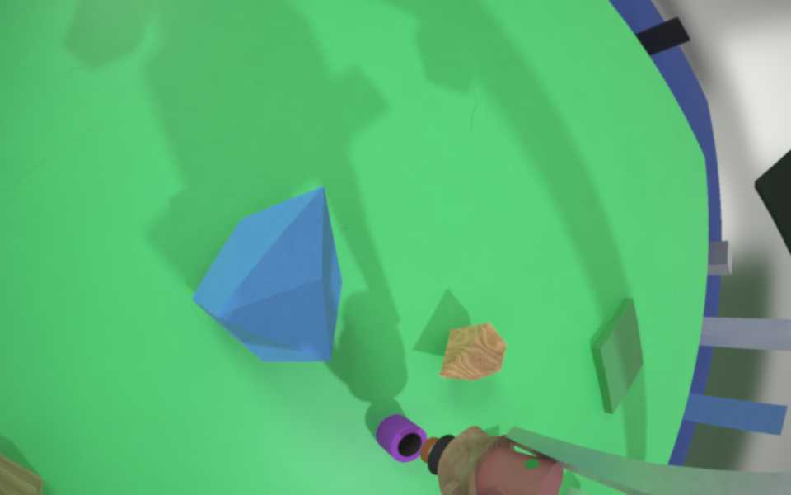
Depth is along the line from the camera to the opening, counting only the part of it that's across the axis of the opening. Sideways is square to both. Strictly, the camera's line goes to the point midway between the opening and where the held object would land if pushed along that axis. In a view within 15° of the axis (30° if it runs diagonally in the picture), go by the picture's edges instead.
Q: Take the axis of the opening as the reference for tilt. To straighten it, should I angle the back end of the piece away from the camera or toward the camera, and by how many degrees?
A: Toward the camera, 8 degrees
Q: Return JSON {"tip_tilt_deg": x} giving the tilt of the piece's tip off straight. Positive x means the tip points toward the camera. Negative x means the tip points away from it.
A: {"tip_tilt_deg": 8}
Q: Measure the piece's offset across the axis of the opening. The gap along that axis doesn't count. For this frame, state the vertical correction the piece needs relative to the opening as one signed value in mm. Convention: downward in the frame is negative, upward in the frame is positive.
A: -3.5 mm
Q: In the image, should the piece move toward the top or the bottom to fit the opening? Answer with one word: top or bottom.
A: bottom
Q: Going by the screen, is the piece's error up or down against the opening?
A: The error is up on the screen.
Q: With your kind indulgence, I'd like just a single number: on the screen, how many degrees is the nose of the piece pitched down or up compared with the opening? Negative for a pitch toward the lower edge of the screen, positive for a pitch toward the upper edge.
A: -10°
